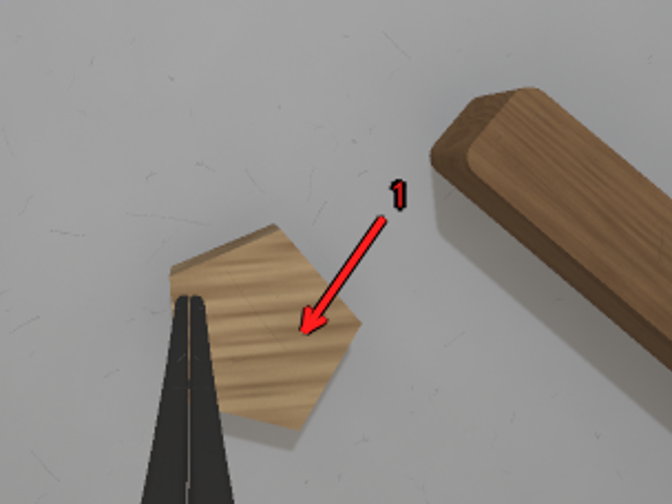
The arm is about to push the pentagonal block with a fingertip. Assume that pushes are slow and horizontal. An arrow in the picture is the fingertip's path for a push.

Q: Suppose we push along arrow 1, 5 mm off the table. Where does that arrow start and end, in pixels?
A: From [381, 220] to [305, 329]

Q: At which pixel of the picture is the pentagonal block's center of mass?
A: [255, 324]

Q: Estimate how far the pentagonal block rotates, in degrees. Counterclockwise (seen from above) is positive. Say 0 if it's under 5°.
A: -30
